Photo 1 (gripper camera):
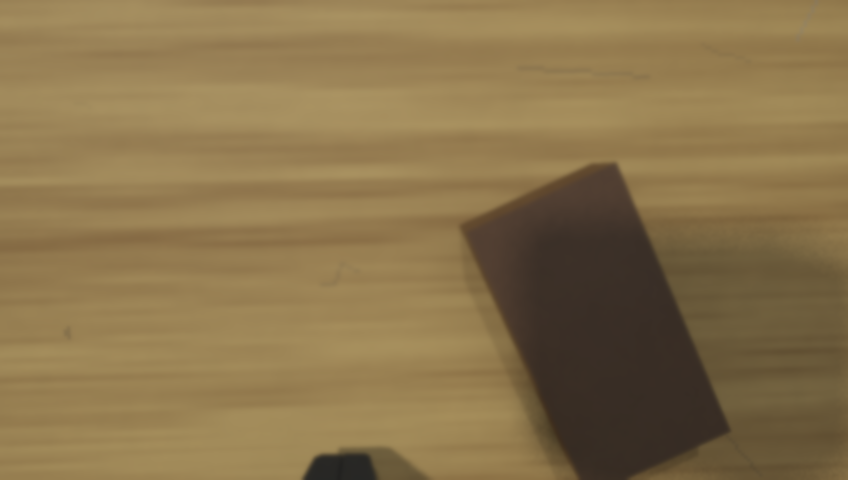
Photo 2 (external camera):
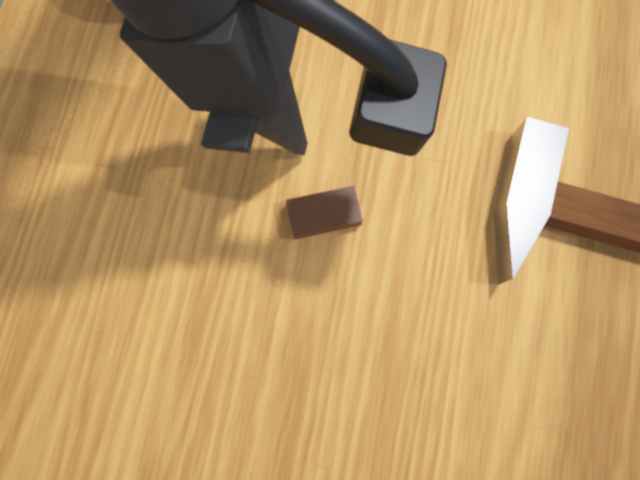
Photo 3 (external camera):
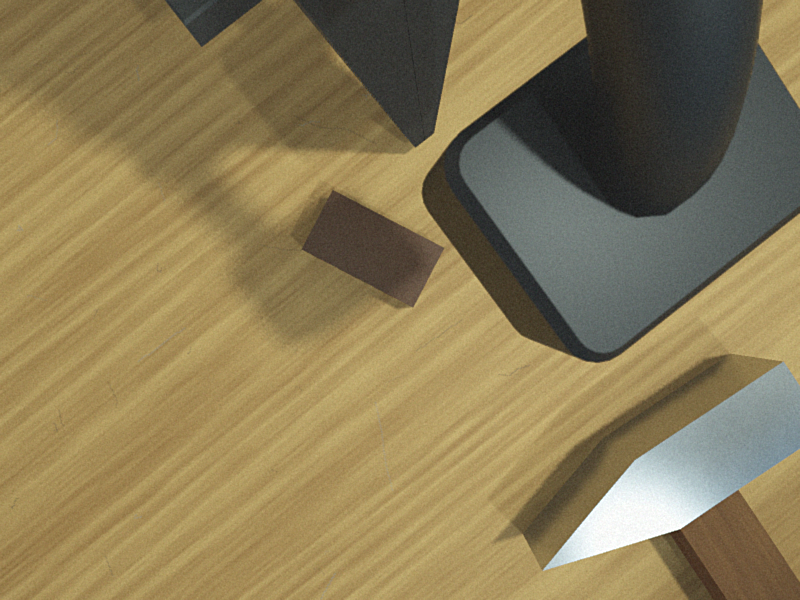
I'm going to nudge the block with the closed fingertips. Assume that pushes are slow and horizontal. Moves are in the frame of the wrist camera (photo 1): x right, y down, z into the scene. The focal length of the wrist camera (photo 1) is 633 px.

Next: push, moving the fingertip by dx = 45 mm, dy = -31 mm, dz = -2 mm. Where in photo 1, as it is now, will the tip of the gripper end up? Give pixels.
(633, 267)

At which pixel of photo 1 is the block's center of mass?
(589, 324)

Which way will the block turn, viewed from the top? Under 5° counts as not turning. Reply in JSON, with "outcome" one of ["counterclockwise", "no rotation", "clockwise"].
{"outcome": "clockwise"}
